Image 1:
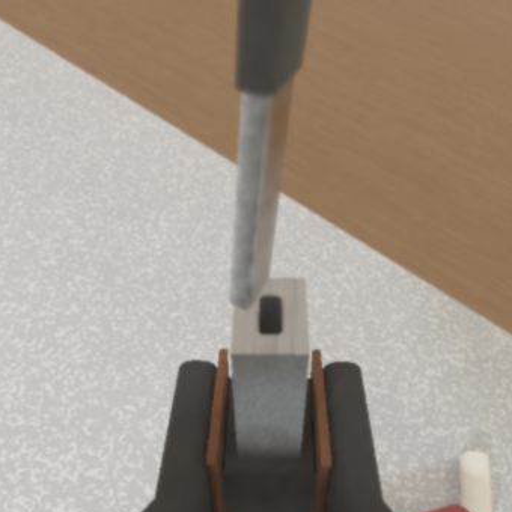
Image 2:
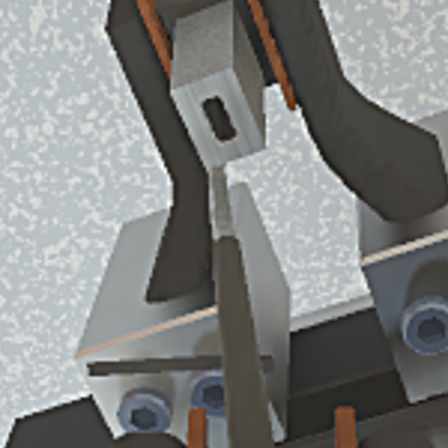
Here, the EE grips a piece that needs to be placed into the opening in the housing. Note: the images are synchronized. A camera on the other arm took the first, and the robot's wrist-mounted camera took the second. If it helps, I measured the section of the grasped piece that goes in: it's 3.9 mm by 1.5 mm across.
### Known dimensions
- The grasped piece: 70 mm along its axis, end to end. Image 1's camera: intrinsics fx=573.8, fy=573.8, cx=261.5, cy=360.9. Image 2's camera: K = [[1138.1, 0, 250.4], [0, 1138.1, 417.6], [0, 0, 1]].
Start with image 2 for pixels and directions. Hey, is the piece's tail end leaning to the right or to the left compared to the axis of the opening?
right
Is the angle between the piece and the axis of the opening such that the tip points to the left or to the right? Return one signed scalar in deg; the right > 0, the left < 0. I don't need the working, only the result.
-4
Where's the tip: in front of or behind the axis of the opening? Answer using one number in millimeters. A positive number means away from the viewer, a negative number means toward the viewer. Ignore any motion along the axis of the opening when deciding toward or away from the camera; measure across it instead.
+3.3
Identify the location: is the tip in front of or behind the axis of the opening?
behind
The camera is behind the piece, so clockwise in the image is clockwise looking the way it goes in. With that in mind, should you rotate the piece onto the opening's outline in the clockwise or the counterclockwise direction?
Rotate it in the counterclockwise direction.
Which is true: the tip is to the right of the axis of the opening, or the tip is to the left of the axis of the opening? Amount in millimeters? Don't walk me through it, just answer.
left, 0.1 mm
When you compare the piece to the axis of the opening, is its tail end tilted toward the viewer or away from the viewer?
toward
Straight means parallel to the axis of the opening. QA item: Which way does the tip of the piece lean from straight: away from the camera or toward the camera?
The tip leans 5° away from the camera.
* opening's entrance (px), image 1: [270, 313]
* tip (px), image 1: [249, 290]
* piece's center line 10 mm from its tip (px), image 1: [263, 146]
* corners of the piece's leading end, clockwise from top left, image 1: [250, 270], [270, 277], [248, 312], [227, 304]
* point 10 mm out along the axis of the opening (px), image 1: [271, 201]
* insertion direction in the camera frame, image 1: [0.00, 0.64, 0.77]
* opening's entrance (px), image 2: [219, 120]
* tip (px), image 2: [217, 186]
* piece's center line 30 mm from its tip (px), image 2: [243, 395]
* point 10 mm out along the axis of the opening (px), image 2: [217, 180]
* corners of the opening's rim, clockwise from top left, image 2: [199, 103], [219, 95], [237, 137], [218, 144]
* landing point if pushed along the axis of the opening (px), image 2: [217, 155]
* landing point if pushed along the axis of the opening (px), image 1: [251, 343]
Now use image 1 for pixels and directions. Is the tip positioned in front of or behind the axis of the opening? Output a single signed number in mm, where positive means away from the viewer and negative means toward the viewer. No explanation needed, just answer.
-3.0
